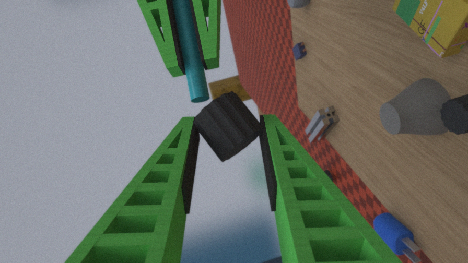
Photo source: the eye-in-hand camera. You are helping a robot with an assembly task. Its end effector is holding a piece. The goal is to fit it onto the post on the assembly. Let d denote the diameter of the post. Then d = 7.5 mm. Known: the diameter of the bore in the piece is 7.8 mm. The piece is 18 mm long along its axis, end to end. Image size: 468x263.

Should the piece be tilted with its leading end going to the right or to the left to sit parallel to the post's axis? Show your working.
Leading end at [214, 108]
10 mm back along its center line: [229, 128]
If it were straight, that would be at [219, 133]
The difference has a component of 11.3 px to the right
At about 2.61 px/mm, that's 11.3 / 2.61 = 4.3 mm
Its tail end leans asin(4.3 / 10) = 25° that way, so its leading end points to the left
=> right

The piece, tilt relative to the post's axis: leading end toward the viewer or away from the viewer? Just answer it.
away

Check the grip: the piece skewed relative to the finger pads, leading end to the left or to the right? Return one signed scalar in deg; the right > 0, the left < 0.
-36
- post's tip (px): [200, 99]
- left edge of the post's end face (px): [191, 101]
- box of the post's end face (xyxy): [190, 96, 209, 102]
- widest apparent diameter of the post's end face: 19 px
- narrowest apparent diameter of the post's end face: 6 px
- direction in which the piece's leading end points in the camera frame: [-0.61, -0.77, 0.19]
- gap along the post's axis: 4.9 mm
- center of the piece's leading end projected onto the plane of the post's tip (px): [212, 97]
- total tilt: 26°
